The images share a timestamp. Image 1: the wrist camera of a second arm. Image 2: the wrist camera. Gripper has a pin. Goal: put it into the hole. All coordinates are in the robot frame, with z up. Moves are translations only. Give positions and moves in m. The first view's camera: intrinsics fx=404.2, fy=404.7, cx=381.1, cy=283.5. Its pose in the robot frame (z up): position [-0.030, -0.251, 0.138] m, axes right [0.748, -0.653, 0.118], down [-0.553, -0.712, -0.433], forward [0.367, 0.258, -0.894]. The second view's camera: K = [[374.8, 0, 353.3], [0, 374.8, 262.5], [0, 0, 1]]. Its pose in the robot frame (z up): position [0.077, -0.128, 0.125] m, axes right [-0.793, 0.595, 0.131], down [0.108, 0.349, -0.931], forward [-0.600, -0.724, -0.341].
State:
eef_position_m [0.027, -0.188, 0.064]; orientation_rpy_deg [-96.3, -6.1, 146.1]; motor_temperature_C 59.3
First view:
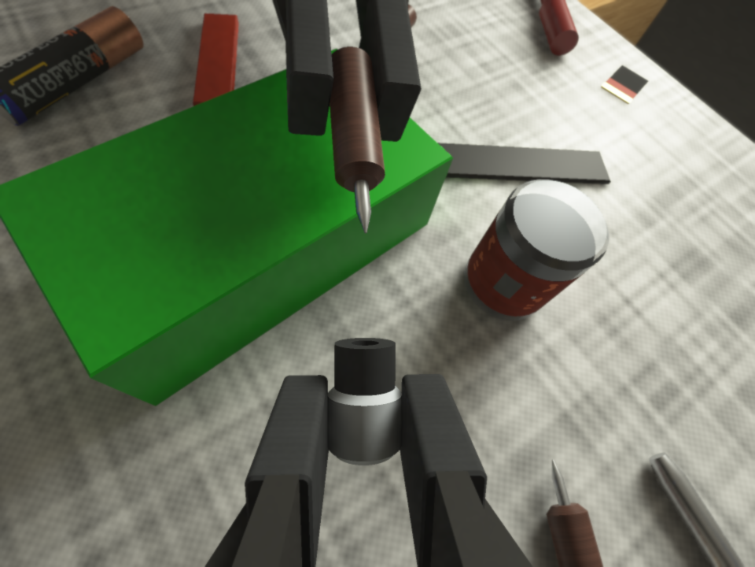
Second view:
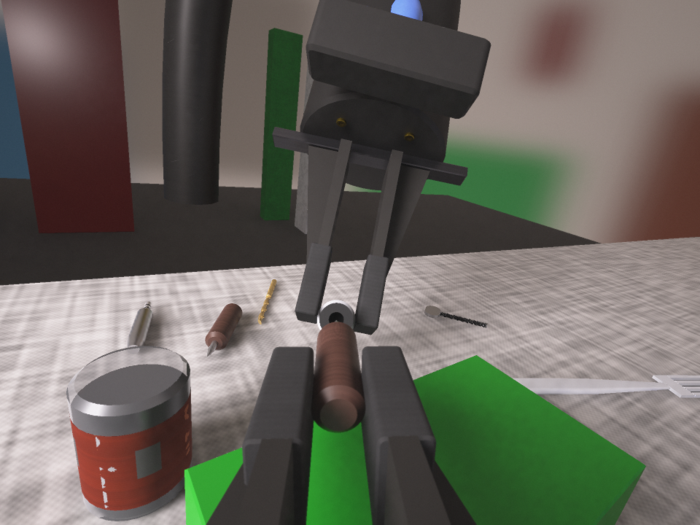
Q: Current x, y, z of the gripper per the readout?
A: [0.027, -0.188, 0.064]

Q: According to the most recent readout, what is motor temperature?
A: 59.3 C

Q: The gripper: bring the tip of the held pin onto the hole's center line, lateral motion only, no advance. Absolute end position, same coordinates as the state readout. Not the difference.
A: [0.027, -0.188, 0.064]

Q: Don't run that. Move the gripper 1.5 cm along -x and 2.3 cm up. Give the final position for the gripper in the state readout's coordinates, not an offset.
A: [0.012, -0.188, 0.087]
